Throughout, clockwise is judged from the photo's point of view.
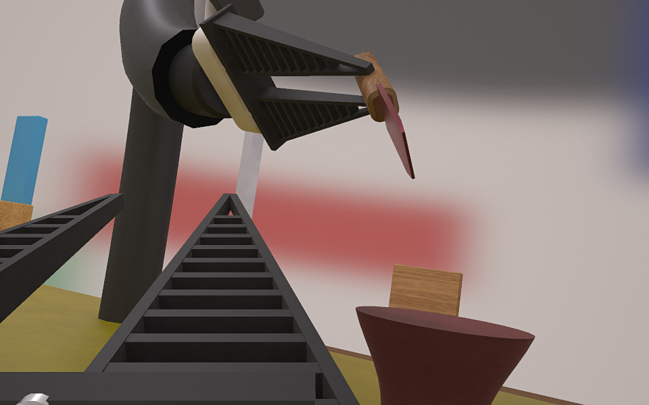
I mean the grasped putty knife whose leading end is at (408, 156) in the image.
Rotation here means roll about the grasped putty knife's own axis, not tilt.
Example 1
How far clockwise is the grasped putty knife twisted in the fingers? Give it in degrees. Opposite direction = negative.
8
